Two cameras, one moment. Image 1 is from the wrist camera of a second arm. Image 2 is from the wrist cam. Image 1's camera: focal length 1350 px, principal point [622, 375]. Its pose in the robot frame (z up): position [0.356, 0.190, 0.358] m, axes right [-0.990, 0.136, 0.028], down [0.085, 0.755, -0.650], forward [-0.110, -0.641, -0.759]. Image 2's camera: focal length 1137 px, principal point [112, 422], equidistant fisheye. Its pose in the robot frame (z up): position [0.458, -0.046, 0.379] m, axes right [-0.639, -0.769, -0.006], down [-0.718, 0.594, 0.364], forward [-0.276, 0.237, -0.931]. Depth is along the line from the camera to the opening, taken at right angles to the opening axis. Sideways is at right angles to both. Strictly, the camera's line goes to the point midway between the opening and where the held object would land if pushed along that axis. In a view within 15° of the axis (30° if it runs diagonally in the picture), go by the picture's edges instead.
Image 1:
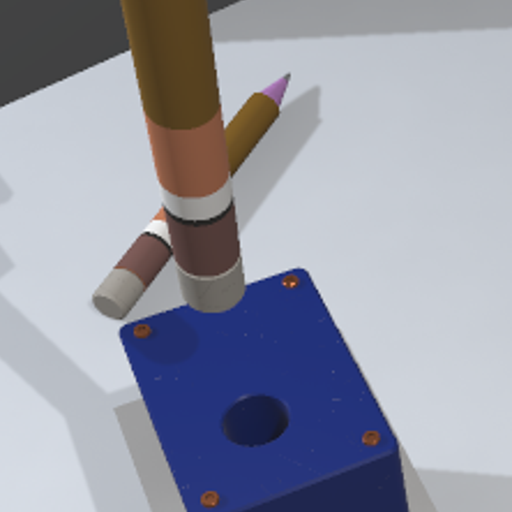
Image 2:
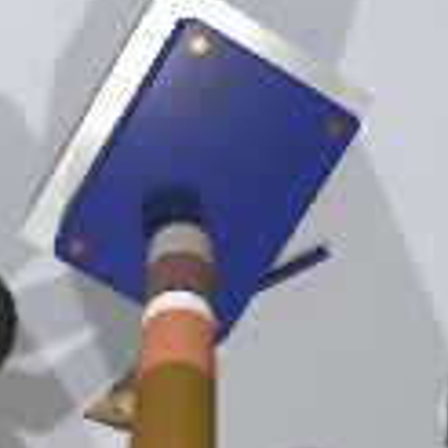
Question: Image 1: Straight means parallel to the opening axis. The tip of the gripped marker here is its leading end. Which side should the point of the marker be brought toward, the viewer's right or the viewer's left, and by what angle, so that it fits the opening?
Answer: The viewer's right, 4°
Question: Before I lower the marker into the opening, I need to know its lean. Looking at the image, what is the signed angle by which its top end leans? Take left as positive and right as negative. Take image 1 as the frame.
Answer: -4°
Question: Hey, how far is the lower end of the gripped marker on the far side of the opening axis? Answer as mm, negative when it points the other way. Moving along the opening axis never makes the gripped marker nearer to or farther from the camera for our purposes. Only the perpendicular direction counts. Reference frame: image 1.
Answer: 0.8
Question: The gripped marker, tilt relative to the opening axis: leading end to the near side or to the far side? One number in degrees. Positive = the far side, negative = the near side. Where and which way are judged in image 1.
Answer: 11
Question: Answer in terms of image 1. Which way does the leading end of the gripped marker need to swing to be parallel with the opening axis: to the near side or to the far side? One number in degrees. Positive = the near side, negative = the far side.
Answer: 11
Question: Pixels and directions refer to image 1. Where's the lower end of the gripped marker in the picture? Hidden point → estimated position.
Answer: [213, 289]
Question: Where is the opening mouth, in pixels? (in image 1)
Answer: [256, 419]
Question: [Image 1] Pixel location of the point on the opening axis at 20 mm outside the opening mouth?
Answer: [240, 364]
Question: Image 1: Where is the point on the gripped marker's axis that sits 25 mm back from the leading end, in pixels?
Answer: [201, 218]
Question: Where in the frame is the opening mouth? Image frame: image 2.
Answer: [173, 217]
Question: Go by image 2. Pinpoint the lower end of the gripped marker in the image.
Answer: [181, 251]
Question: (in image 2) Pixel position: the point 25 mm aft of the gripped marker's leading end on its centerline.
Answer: [179, 304]
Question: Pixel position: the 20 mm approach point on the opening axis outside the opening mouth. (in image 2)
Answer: [177, 233]
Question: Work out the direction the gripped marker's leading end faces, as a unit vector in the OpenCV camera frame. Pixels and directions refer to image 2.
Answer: [0.07, -0.53, 0.84]
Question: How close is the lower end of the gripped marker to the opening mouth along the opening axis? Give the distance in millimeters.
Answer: 43.9 mm
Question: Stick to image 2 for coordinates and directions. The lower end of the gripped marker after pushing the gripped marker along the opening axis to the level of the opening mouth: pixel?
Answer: [172, 212]
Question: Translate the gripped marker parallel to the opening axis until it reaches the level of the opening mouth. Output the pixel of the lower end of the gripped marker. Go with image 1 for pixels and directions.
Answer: [250, 418]
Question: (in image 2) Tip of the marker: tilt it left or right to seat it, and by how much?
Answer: Left by 4°
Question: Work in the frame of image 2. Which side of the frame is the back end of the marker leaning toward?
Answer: Left
